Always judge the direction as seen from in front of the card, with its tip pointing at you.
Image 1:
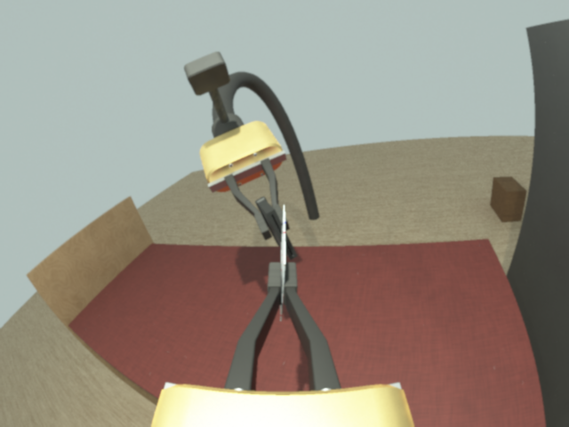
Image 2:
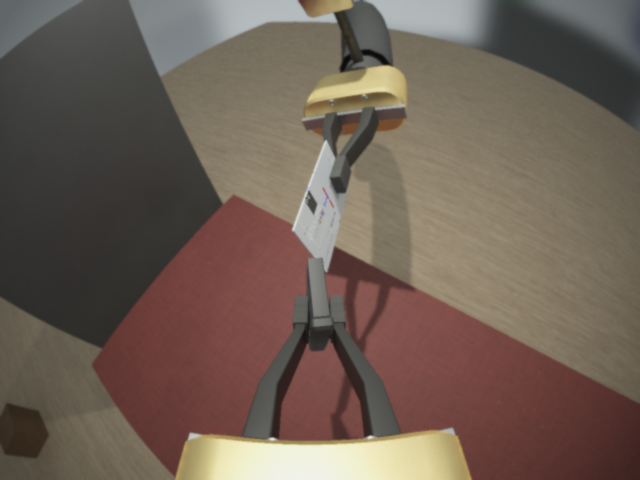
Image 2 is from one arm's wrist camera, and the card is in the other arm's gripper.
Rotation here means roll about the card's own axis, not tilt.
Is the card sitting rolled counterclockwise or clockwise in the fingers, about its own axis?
Counterclockwise

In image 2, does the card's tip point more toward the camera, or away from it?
Toward
